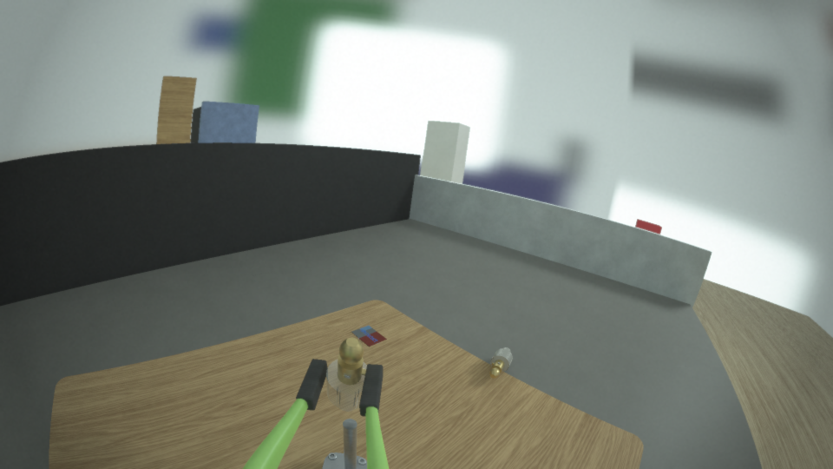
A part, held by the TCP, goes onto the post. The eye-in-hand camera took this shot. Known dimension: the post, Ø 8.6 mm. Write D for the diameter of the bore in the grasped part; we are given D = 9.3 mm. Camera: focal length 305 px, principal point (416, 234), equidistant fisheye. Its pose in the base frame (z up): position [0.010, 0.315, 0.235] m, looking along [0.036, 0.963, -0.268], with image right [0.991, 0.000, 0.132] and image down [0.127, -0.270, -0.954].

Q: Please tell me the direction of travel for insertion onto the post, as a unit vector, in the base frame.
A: [0.00, 0.00, -1.00]
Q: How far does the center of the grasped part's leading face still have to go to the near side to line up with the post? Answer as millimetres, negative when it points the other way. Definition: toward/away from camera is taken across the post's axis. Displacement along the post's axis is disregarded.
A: 6.3
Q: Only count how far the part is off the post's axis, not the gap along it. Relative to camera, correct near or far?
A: Near
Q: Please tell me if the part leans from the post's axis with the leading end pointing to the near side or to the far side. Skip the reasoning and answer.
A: far side
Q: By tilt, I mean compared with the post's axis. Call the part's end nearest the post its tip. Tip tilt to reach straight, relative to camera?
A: 13° toward the camera.
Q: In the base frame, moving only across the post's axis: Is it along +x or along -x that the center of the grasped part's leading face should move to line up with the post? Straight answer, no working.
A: +x
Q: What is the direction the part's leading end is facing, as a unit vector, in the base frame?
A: [-0.07, 0.21, -0.97]
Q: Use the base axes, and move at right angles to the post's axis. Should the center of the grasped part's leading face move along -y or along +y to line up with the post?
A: -y
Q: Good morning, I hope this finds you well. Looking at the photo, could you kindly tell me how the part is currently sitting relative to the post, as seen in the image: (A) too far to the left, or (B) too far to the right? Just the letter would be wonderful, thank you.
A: A
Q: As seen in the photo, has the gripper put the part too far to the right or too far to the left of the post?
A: It has put it too far to the left.
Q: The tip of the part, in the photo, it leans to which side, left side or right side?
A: left
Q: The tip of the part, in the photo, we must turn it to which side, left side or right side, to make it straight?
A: right
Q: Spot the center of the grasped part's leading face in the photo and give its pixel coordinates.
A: (347, 402)
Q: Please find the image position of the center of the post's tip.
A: (349, 424)
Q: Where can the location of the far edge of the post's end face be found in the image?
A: (349, 418)
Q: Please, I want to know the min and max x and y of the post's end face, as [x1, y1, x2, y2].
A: [342, 418, 357, 429]
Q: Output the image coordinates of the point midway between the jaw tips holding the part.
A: (347, 367)
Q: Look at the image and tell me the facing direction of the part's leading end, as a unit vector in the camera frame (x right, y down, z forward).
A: [-0.20, 0.86, 0.47]
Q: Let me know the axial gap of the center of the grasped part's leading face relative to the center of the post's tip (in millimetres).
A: 13.2
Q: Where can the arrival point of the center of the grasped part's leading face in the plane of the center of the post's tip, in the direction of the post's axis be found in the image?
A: (347, 416)
